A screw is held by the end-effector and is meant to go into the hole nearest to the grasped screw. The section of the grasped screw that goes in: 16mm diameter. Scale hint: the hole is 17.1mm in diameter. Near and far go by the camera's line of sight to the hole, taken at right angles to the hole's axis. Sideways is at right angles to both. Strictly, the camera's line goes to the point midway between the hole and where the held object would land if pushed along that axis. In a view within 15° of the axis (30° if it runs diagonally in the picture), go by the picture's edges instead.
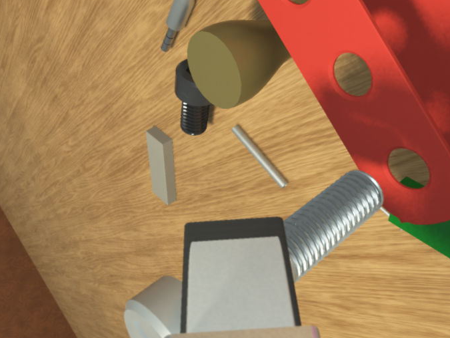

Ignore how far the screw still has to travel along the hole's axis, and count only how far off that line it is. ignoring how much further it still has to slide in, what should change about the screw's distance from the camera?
make it farther
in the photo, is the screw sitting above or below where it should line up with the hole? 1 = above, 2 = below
1
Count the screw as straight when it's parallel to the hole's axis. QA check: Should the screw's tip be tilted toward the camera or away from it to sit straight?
The tip should be tilted 2° toward the camera.
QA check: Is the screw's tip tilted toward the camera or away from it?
The tip is tilted 2° away from the camera.
